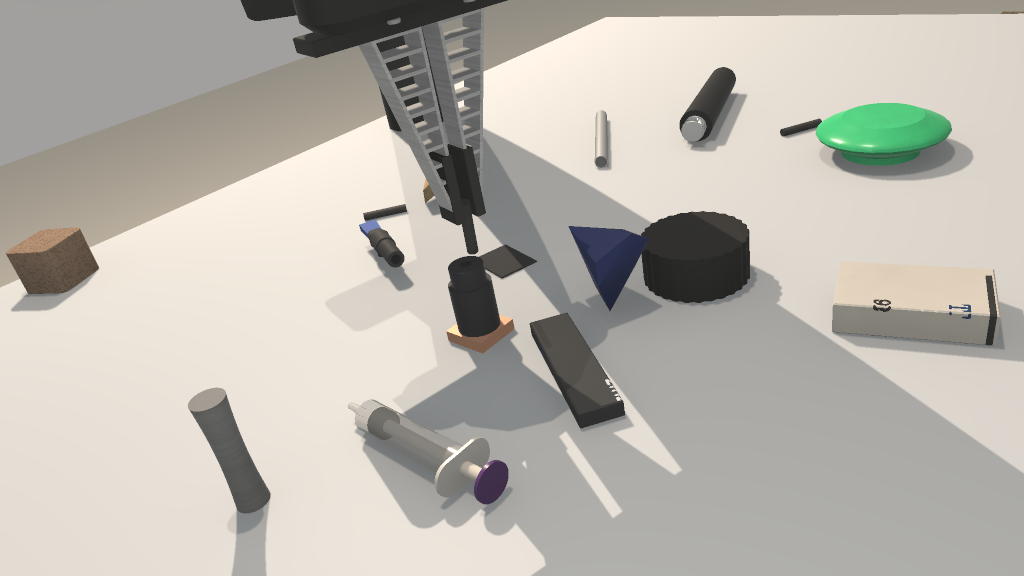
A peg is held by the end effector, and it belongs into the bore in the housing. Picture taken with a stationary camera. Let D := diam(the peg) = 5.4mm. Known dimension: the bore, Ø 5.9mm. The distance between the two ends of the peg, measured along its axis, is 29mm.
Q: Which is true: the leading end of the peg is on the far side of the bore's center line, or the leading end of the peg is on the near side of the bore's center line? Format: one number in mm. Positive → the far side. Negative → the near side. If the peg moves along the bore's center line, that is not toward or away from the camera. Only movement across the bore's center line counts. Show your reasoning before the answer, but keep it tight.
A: Tip at [472, 250], bore at [465, 264]
Gap along the axis ≈ 2.9 mm
Pushed straight in, it lands at [474, 256]
Its miss has a component of 5.9 px to the far side
Scale that way ≈ 0.95 px/mm
Offset = 5.9 / 0.95 = 6.2 mm
So: 6.2
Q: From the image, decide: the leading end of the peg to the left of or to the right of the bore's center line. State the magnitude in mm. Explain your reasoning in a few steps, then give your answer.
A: Tip at [472, 250], bore at [465, 264]
Gap along the axis ≈ 2.9 mm
Pushed straight in, it lands at [474, 256]
Its miss has a component of 10.1 px right
Scale that way ≈ 2.13 px/mm
Offset = 10.1 / 2.13 = 4.7 mm
So: right, 4.7 mm
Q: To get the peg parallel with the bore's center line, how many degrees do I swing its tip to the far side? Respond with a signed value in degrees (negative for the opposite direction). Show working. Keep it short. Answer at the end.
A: Tip at [472, 250]
20 mm back along its center line: [466, 218]
If it were straight, that would be at [464, 212]
The difference has a component of 4.9 px to the near side
At about 0.87 px/mm, that's 4.9 / 0.87 = 5.6 mm
Its top leans asin(5.6 / 20) = 16° that way, so its tip points to the far side
So: -16
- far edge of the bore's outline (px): [464, 261]
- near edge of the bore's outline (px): [466, 267]
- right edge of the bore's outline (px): [471, 262]
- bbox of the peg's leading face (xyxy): [467, 246, 478, 254]
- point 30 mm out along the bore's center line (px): [452, 205]
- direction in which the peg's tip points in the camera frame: [0.10, 0.70, 0.71]
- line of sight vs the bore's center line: 63°
